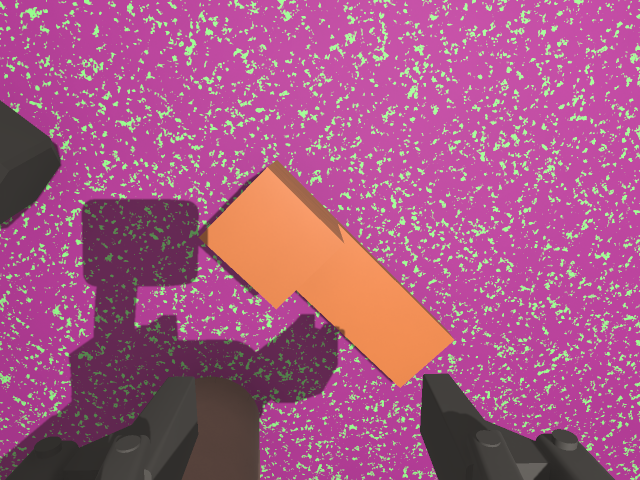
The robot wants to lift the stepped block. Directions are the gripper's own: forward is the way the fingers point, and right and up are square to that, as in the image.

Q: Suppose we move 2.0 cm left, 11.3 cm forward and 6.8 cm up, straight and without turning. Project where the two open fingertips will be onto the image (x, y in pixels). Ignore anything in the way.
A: (202, 138) and (329, 138)

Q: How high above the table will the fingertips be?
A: 3.2 cm

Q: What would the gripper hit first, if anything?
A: Nothing
